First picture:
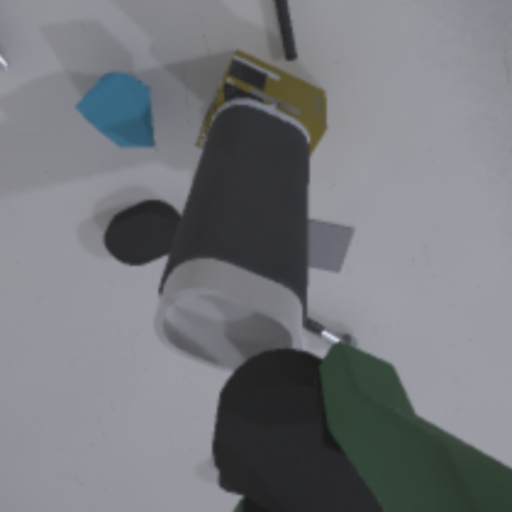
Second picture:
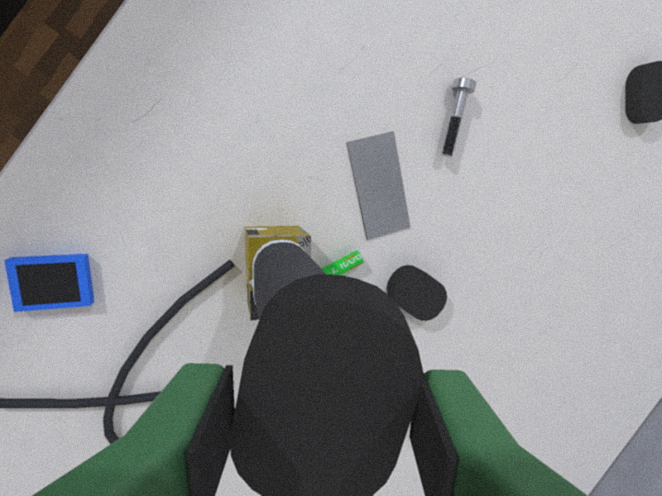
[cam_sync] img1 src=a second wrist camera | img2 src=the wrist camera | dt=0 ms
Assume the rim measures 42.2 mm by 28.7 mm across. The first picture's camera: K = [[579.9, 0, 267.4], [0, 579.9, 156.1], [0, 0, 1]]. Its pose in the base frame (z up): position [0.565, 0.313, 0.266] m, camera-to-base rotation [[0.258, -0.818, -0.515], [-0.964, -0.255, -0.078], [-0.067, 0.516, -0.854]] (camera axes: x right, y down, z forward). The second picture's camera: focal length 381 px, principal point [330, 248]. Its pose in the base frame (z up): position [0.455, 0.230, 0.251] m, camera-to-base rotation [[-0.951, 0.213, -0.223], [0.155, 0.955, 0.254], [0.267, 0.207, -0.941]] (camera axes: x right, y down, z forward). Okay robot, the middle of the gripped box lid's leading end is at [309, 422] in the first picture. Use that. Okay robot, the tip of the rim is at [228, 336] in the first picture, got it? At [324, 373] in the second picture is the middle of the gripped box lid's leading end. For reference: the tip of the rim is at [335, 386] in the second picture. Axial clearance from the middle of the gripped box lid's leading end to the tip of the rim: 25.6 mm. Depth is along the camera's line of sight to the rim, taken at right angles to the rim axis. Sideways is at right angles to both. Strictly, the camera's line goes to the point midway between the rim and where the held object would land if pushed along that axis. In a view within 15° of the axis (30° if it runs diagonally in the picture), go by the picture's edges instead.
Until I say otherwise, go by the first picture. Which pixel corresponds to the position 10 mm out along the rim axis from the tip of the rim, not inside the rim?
[223, 365]
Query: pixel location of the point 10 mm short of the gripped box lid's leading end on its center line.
[311, 454]
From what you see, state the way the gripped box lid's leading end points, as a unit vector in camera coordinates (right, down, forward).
[0.01, -0.27, 0.96]
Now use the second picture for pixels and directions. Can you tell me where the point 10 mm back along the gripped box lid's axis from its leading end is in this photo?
[323, 403]
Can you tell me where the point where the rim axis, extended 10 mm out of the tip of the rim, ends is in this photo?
[346, 406]
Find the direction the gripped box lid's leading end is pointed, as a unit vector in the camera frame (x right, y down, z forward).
[0.00, -0.27, 0.96]
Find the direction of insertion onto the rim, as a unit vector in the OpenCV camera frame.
[-0.27, -0.21, 0.94]
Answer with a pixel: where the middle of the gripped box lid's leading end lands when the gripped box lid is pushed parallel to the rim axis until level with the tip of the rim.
[301, 325]
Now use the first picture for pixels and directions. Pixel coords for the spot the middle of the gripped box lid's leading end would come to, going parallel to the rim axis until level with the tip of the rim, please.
[309, 338]
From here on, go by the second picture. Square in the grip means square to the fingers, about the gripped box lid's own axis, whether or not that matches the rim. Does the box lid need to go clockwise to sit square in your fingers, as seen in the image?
No
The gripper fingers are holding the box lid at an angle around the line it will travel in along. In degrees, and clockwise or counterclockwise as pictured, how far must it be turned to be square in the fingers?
11 degrees, counterclockwise
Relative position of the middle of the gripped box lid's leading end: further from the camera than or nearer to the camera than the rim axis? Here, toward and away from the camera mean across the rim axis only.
nearer
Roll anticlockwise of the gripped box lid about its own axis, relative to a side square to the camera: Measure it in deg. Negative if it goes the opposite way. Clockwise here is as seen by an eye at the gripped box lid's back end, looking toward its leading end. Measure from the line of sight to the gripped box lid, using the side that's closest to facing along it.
-11
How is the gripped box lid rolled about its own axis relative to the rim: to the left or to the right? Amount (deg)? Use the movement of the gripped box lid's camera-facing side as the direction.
11° right
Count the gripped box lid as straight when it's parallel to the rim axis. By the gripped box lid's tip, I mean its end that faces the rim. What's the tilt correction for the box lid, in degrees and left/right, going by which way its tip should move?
16° left
